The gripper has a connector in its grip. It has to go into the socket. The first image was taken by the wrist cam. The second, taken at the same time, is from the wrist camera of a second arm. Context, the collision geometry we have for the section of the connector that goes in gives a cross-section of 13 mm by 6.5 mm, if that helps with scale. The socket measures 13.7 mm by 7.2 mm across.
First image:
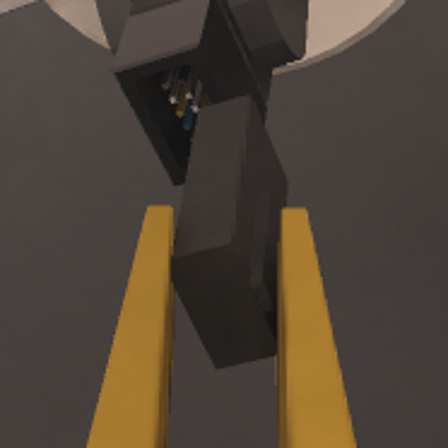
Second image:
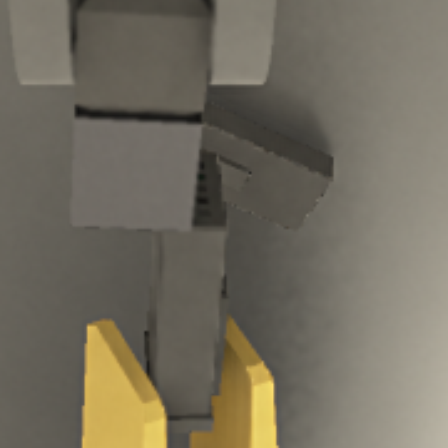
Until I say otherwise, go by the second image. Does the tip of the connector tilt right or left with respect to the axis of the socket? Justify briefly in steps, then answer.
Tip at (191, 188)
20 mm back along its center line: (180, 334)
If it were straight, that would be at (175, 333)
The difference has a component of 5.0 px right
At about 9.03 px/mm, that's 5.0 / 9.03 = 0.6 mm
Its tail end leans asin(0.6 / 20) = 2° that way, so its tip points left
So: left

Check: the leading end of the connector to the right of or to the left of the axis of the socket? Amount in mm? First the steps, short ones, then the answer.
Tip at (191, 188), socket at (131, 174)
Gap along the axis ≈ 3.9 mm
Pushed straight in, it lands at (194, 157)
Its miss has a component of 61.7 px right
Scale that way ≈ 10.22 px/mm
Offset = 61.7 / 10.22 = 6.0 mm
So: 6.0 mm right

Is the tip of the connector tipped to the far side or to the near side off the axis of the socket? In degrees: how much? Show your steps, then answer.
Tip at (191, 188)
20 mm back along its center line: (180, 334)
If it were straight, that would be at (175, 333)
The difference has a component of 0.9 px to the near side
At about 6.15 px/mm, that's 0.9 / 6.15 = 0.1 mm
Its tail end leans asin(0.1 / 20) = 0° that way
So: 0°

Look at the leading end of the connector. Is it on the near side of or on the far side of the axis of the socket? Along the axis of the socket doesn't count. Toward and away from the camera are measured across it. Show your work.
The second image: tip at (191, 188), socket at (131, 174)
The first image: tip at (244, 146), socket at (186, 118)
Let g be the gap along the axis, d the offset away from the second image's camera, and s the offset to the right in the second image
s ≈ 6.0 mm
In the second image it looks 1.0 mm out along the axis: 0.8 g - 0.59 d + 0.02 s = 1.0
In the first image it looks 1.6 mm out along the axis: 0.57 g + 0.64 d - 0.51 s = 1.6
Solving: g = 3.9 mm, d = 3.8 mm
So: far side

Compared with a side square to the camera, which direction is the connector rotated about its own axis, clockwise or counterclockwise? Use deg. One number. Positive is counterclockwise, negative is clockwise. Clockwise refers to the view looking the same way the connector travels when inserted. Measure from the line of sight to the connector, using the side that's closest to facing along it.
-6

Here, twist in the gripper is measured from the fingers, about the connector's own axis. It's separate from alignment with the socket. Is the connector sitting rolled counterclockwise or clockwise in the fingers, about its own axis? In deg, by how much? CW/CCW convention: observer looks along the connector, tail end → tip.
22° counterclockwise

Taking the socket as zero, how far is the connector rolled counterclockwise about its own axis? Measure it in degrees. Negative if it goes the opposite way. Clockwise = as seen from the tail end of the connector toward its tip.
-2
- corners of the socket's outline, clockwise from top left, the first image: (132, 79), (190, 62), (237, 156), (182, 172)
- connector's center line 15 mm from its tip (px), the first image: (233, 226)
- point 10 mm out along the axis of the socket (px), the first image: (174, 169)
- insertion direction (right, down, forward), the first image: [0.05, -0.57, 0.82]
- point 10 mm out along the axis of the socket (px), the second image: (125, 254)
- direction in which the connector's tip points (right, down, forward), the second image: [0.03, -0.74, -0.67]
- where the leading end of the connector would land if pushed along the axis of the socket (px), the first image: (247, 127)
